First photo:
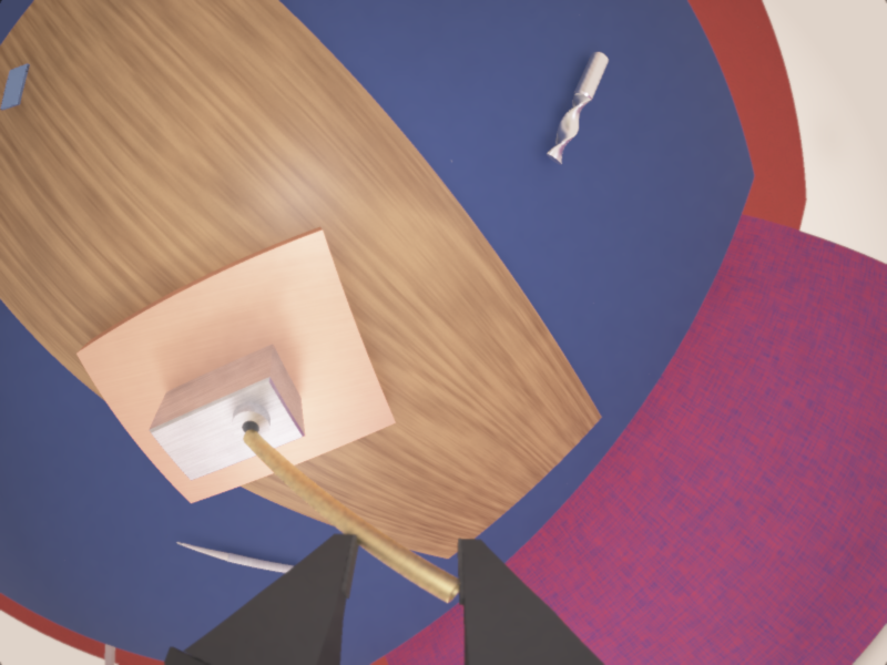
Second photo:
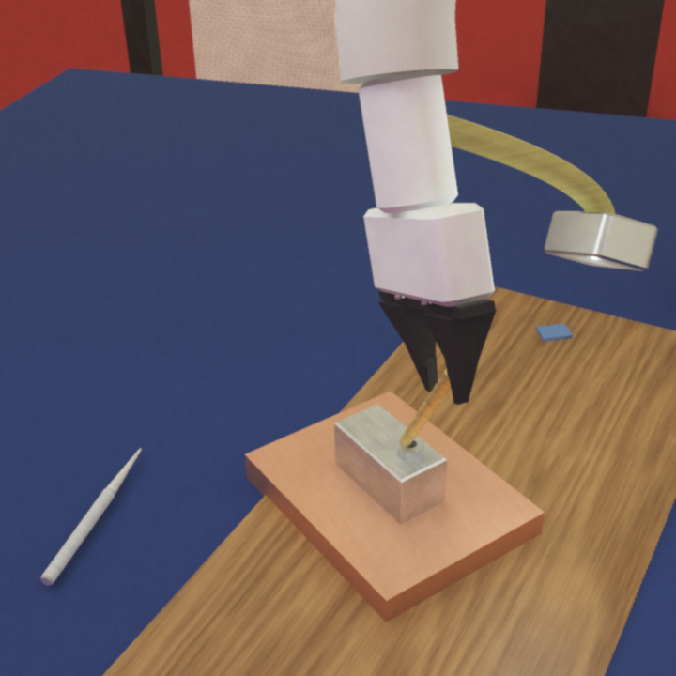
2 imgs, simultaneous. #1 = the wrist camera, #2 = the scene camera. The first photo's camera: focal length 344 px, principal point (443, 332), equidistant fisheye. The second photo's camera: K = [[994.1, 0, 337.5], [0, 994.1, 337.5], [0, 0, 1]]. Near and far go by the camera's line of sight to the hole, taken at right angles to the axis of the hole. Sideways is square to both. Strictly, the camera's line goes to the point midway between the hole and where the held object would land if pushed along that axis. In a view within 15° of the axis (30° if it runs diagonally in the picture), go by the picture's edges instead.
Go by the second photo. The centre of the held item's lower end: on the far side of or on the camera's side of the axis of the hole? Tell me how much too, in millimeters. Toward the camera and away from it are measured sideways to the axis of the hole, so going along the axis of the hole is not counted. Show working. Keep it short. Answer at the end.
The second photo: leading end at (405, 441), hole at (410, 443)
The first photo: leading end at (250, 437), hole at (250, 428)
Let g be the gap along the axis, d the offset away from the second photo's camera, and s the offset to the right in the second photo
s ≈ -3.3 mm
In the second photo it looks 1.3 mm out along the axis: 0.78 g + 0.63 d = 1.3
In the first photo it looks 0.3 mm across the axis (right is positive): -1.0 d + 0.06 s = 0.3
Solving: g = 2.1 mm, d = -0.5 mm
Answer: Camera's side, 0.5 mm

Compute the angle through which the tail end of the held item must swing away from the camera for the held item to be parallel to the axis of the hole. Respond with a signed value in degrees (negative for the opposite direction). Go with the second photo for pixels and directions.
+29

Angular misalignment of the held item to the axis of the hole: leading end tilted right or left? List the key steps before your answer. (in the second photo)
Leading end at (405, 441)
50 mm back along its center line: (427, 409)
If it were straight, that would be at (407, 372)
The difference has a component of 21.0 px right
At about 1.81 px/mm, that's 21.0 / 1.81 = 11.6 mm
Its tail end leans asin(11.6 / 50) = 13° that way, so its leading end points left
Answer: Left
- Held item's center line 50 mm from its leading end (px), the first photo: (324, 504)
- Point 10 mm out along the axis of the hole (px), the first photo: (249, 443)
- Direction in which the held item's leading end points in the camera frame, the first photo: [-0.83, -0.23, 0.52]
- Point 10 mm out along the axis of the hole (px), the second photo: (411, 430)
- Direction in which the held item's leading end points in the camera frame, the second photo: [-0.18, 0.44, 0.88]
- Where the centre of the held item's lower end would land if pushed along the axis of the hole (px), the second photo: (405, 444)
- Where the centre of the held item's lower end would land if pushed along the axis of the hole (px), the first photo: (250, 434)

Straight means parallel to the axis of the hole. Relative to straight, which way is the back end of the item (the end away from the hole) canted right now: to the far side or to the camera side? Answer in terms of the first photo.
Camera side

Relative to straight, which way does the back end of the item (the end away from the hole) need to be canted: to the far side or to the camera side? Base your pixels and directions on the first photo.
Far side
